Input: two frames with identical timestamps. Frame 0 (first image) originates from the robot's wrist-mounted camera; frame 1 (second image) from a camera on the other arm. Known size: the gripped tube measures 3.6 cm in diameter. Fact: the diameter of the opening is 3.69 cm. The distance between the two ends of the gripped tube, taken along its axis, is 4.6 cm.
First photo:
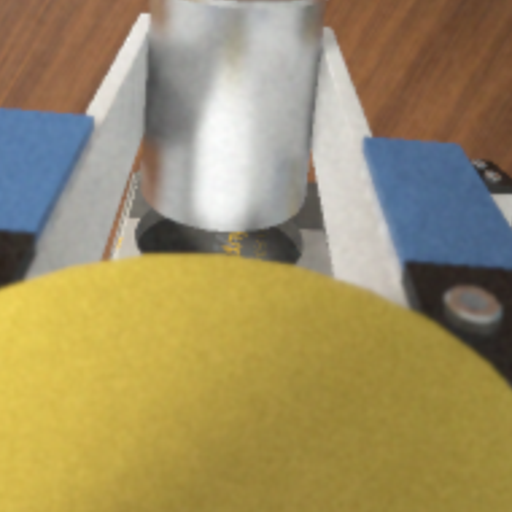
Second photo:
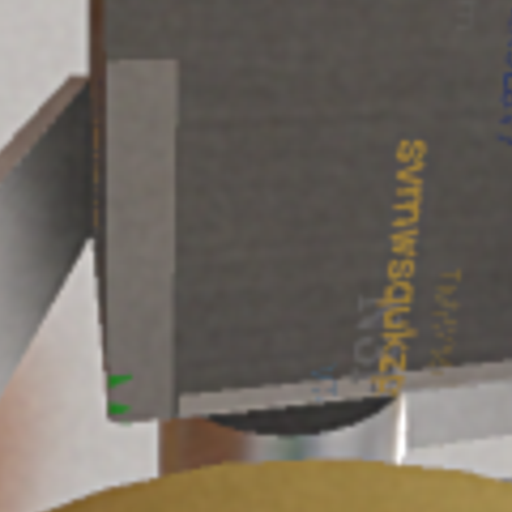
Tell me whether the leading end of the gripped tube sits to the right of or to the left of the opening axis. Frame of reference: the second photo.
left
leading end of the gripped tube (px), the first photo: (223, 186)
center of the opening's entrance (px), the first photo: (219, 235)
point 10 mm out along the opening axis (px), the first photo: (222, 193)
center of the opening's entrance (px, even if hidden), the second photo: (308, 292)
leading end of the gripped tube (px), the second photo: (285, 356)
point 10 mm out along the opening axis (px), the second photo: (305, 352)
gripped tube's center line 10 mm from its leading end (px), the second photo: (282, 414)
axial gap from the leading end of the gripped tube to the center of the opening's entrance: 10.2 mm
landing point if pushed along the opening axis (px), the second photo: (288, 294)
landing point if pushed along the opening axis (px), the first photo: (220, 227)
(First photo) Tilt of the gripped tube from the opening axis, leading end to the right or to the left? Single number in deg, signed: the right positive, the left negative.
0
